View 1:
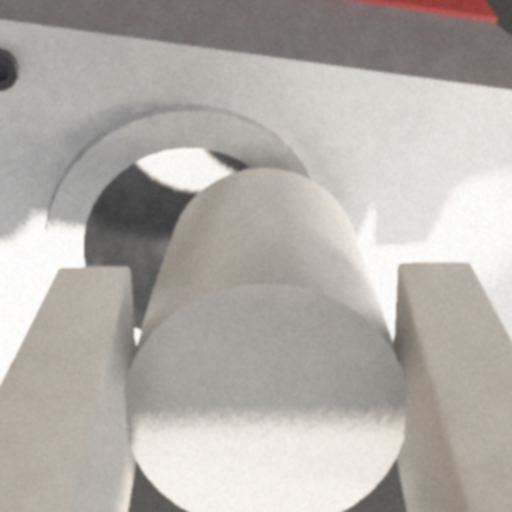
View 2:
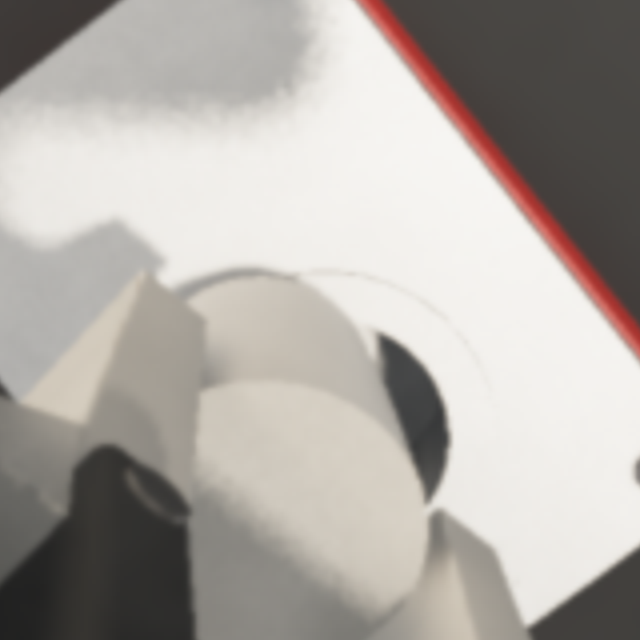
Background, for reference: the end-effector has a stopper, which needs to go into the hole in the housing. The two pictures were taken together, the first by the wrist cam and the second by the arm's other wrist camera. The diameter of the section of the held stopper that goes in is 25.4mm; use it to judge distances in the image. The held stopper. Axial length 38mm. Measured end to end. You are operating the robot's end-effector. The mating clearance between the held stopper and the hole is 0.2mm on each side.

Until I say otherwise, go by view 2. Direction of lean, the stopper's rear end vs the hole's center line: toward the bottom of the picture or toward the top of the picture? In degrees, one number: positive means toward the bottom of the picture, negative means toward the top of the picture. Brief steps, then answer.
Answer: Tip at [260, 384]
30 mm back along its center line: [261, 496]
If it were straight, that would be at [230, 451]
The difference has a component of 44.9 px toward the bottom of the picture
At about 11.15 px/mm, that's 44.9 / 11.15 = 4.0 mm
Its rear end leans asin(4.0 / 30) = 8° that way, so its tip points toward the top of the picture
Final answer: 8
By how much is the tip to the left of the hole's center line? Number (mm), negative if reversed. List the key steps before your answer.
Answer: Tip at [260, 384], hole at [325, 438]
Gap along the axis ≈ 3.4 mm
Pushed straight in, it lands at [262, 378]
Its miss has a component of 62.8 px left
Scale that way ≈ 9.73 px/mm
Offset = 62.8 / 9.73 = 6.5 mm
Final answer: 6.5
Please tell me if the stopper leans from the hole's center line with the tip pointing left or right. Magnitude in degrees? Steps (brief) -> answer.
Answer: Tip at [260, 384]
30 mm back along its center line: [261, 496]
If it were straight, that would be at [230, 451]
The difference has a component of 30.2 px right
At about 11.74 px/mm, that's 30.2 / 11.74 = 2.6 mm
Its rear end leans asin(2.6 / 30) = 5° that way, so its tip points left
Final answer: Left, 5°
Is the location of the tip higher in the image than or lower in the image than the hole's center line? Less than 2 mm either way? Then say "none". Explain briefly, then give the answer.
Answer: Tip at [260, 384], hole at [325, 438]
Gap along the axis ≈ 3.4 mm
Pushed straight in, it lands at [262, 378]
Its miss has a component of 59.9 px toward the top of the picture
Scale that way ≈ 9.34 px/mm
Offset = 59.9 / 9.34 = 6.4 mm
Final answer: Higher
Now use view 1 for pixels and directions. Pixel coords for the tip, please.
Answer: [263, 257]
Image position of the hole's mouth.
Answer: [187, 247]
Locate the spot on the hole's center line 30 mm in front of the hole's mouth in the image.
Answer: [217, 368]
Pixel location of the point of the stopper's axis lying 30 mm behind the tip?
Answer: [264, 372]
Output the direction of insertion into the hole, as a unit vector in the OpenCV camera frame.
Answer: [-0.14, -0.51, 0.85]
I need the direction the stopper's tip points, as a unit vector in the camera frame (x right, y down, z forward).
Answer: [0.01, -0.47, 0.88]
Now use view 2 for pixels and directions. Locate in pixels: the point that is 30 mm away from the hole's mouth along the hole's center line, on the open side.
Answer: [308, 514]
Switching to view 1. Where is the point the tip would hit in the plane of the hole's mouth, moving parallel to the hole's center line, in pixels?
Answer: [259, 246]
